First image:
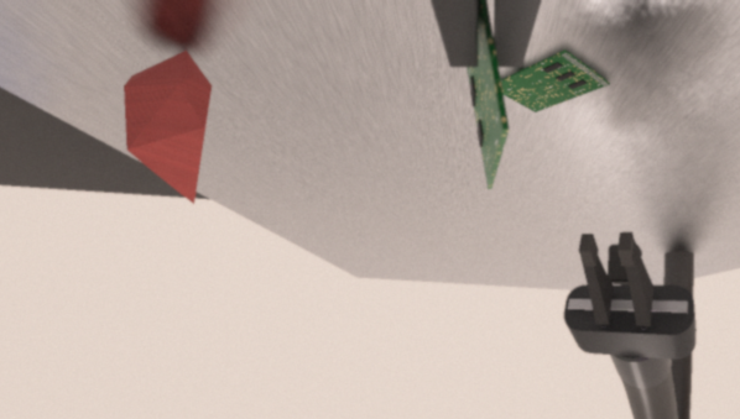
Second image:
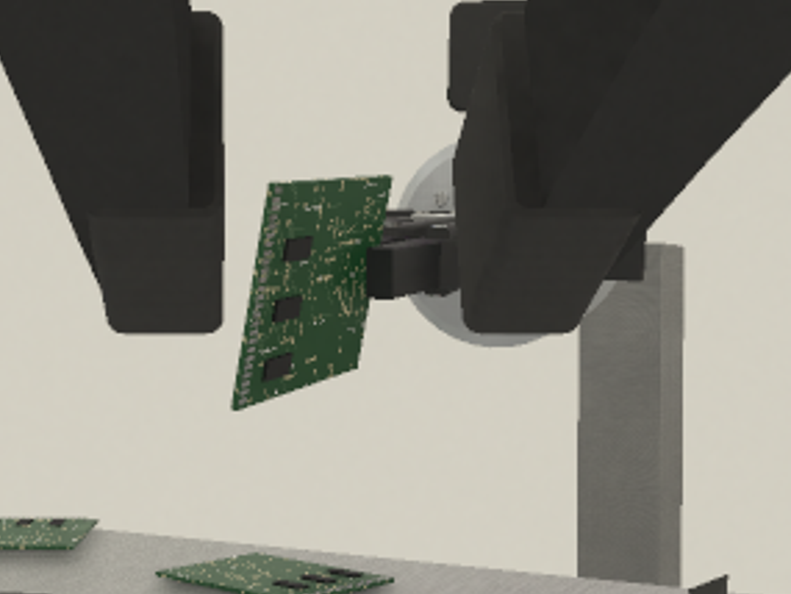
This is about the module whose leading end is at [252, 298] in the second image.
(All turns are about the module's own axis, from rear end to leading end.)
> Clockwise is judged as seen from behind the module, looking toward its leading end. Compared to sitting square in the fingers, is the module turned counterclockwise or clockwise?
counterclockwise
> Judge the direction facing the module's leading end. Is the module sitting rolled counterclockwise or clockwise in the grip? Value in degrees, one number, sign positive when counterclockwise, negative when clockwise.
-10
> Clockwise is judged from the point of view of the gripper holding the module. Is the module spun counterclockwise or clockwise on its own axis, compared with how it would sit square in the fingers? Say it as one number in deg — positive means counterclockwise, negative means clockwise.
10
